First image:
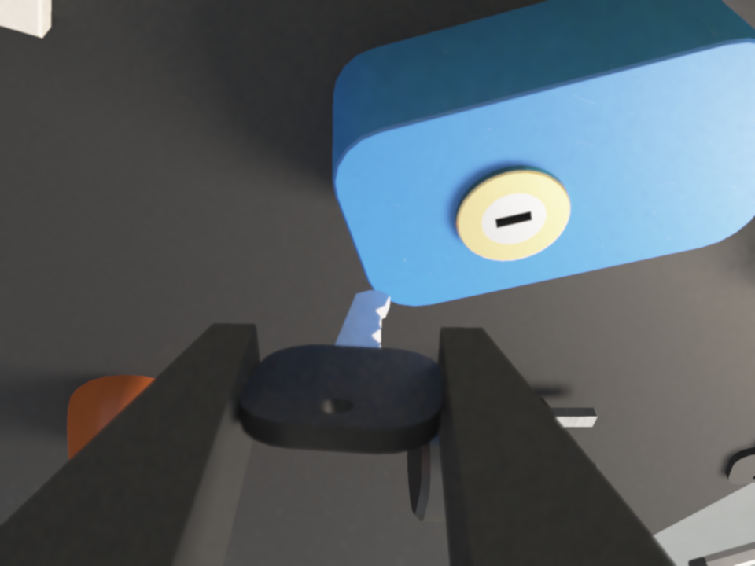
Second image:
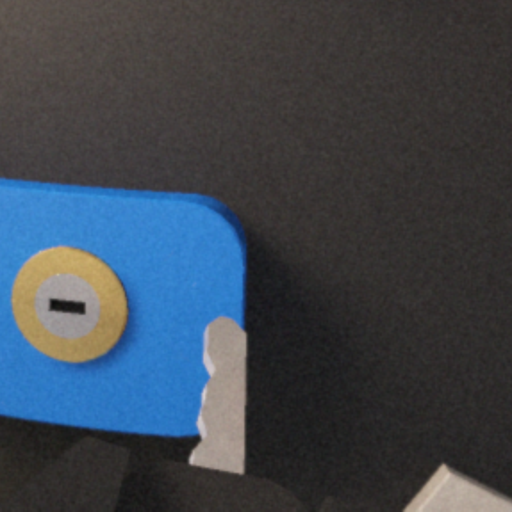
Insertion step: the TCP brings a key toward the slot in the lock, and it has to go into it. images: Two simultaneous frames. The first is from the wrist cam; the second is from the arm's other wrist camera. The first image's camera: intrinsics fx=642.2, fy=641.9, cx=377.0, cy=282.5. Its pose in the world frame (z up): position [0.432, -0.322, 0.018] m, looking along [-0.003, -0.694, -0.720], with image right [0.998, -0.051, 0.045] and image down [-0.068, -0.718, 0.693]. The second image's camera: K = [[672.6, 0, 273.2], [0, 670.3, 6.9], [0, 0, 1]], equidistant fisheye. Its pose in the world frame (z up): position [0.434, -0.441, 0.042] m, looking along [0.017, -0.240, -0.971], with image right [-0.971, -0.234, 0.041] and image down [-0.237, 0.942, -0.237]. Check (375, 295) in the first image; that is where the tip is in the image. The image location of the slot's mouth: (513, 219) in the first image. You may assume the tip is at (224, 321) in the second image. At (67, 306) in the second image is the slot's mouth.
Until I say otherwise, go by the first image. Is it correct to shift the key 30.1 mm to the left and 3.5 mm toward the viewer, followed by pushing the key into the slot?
No. That move goes the wrong way. Tilt the key's rear end 29 degrees away from the viewer, pivoting on its tip. Twist it 15 degrees anticlockwise, as seen from its rear end. Shift the key 30.1 mm to the right and 3.5 mm toward the viewer. Then slide it straight in.
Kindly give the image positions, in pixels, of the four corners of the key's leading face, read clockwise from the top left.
(370, 290), (380, 290), (380, 301), (370, 300)
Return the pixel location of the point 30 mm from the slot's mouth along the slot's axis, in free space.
(548, 328)
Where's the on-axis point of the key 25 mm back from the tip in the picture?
(361, 339)
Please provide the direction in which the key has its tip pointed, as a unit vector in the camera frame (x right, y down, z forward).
[0.09, -0.26, 0.96]
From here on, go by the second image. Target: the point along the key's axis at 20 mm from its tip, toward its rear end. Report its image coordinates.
(219, 409)
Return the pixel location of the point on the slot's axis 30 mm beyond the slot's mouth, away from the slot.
(16, 343)
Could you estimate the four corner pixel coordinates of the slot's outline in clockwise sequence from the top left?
(48, 297), (85, 302), (85, 314), (48, 310)
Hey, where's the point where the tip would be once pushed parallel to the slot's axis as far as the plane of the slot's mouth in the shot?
(226, 308)
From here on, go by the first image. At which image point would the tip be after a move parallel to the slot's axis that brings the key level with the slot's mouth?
(373, 258)
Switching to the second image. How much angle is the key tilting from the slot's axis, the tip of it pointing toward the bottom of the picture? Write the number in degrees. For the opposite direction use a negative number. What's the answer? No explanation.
-30
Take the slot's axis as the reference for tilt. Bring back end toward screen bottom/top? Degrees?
Toward screen top, 30°
